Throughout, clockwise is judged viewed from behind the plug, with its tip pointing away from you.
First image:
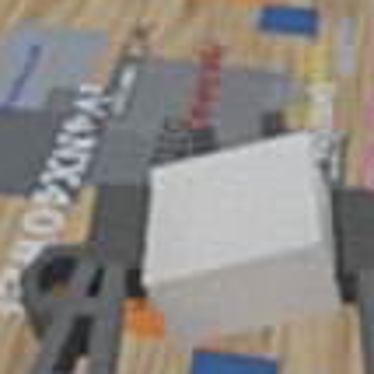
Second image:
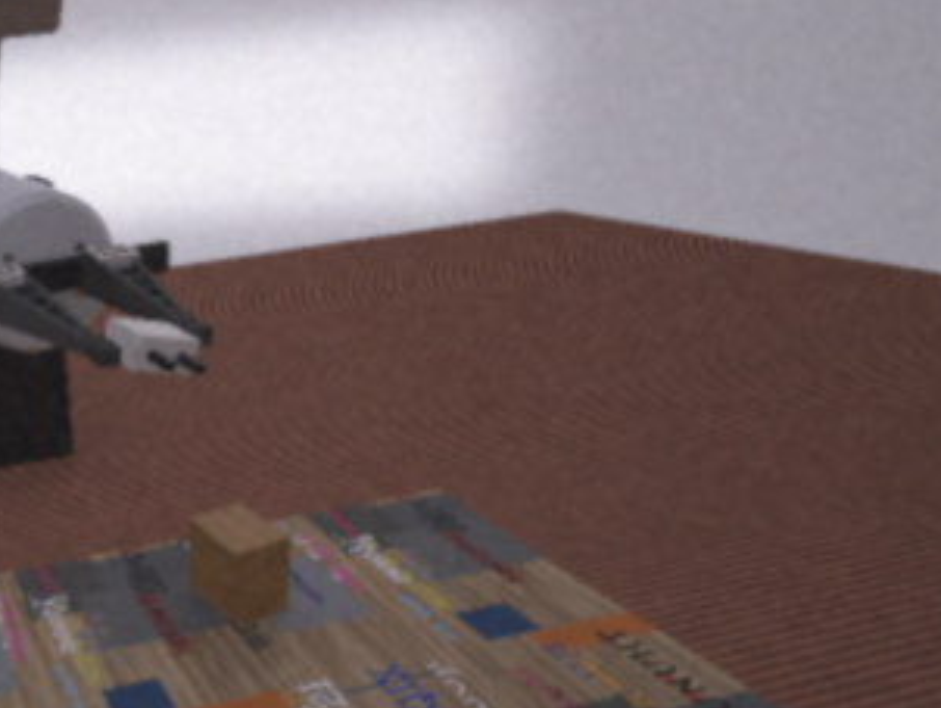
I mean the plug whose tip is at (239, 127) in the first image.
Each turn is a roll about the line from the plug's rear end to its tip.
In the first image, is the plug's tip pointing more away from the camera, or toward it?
away

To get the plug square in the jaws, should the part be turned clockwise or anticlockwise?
clockwise
